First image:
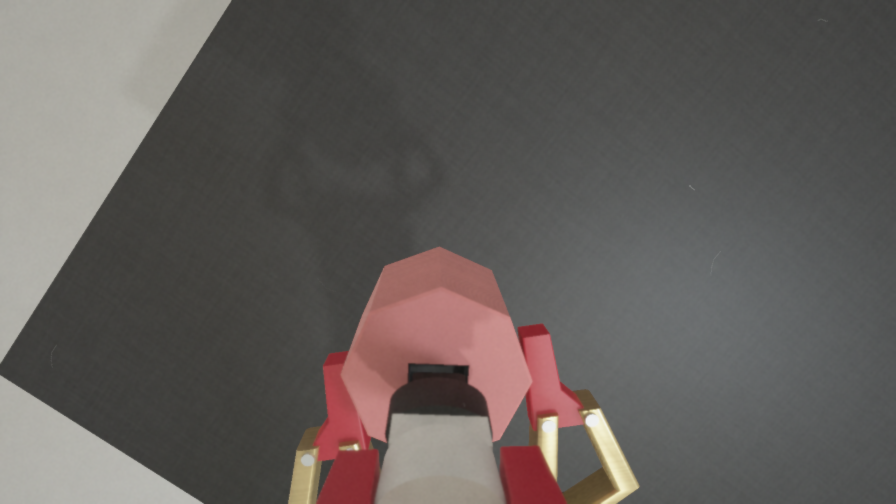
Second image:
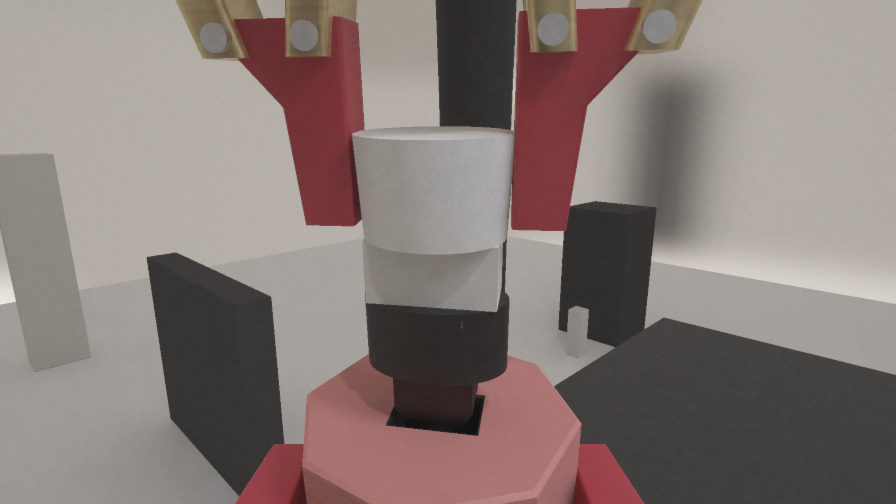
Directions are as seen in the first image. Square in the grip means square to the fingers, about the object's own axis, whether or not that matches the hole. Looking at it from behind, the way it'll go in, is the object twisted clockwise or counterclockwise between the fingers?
clockwise
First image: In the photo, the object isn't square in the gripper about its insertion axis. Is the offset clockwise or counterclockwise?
Clockwise
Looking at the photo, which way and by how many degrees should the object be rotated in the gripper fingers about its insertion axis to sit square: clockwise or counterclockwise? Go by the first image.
counterclockwise, 4°
